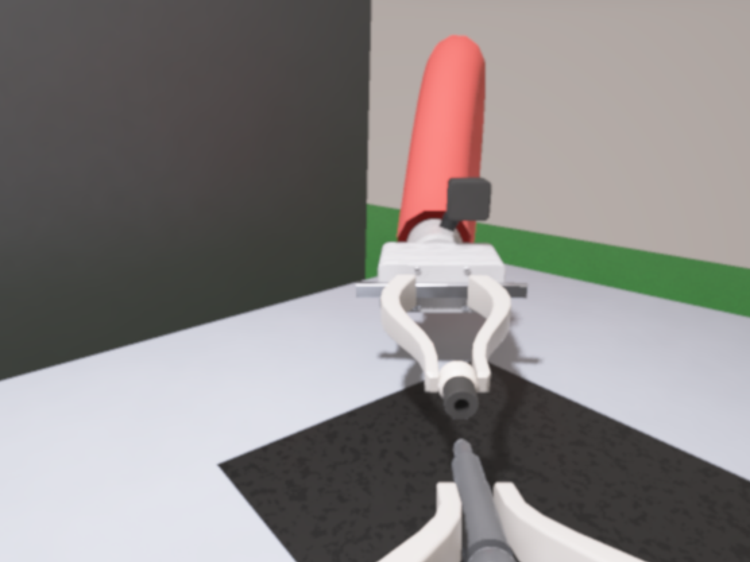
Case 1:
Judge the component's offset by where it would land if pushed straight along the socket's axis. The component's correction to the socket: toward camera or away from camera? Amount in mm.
Away from camera, 1.9 mm.
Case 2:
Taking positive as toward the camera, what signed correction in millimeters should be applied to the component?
-1.9 mm
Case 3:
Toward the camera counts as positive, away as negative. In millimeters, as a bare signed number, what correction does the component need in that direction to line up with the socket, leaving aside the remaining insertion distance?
-1.9
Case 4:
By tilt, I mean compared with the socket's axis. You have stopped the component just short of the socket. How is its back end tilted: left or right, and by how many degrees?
Right, 3°
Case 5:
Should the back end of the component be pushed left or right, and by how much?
Left, 3°
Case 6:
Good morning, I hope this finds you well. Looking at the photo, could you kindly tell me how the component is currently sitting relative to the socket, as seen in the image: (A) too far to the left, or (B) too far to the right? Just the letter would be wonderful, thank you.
A
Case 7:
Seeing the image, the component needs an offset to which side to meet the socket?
The right
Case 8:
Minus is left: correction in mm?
2.6 mm
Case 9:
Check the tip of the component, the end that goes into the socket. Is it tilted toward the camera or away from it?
Away from it
